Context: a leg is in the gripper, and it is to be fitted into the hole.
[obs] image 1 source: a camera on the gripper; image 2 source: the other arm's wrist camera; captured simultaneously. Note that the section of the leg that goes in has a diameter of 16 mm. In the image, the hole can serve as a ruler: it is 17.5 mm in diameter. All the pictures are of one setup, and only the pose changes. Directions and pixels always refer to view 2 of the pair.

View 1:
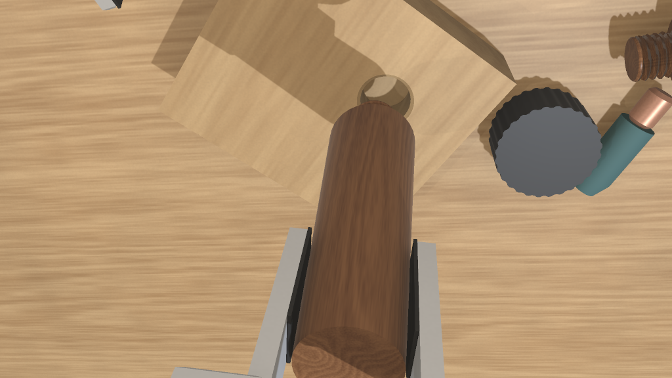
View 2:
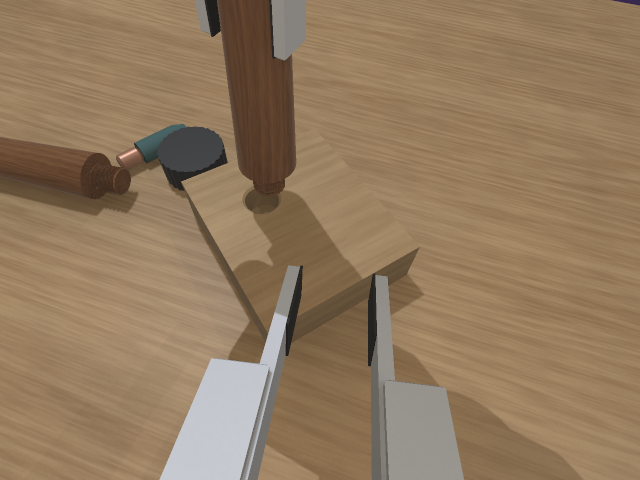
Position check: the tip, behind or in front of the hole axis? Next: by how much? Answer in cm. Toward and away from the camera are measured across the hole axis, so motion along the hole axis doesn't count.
Behind, 0.1 cm
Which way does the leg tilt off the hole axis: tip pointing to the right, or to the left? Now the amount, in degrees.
Left, 1°
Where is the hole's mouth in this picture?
[261, 198]

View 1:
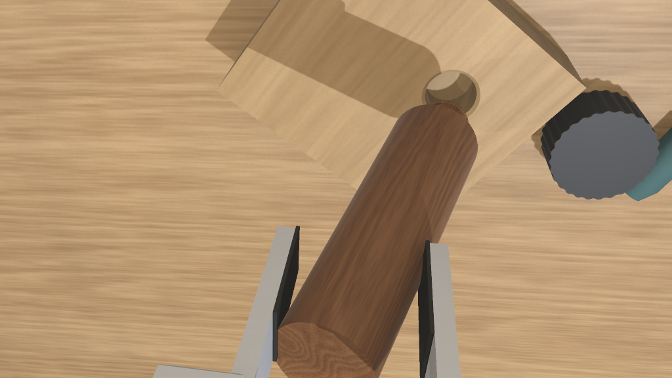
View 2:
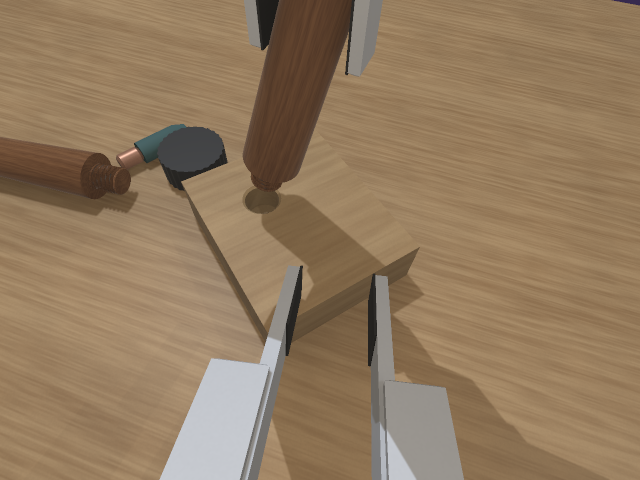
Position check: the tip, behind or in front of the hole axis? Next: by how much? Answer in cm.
Behind, 0.1 cm
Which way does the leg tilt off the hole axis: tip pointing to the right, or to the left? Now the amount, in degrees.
Left, 13°
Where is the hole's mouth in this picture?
[261, 198]
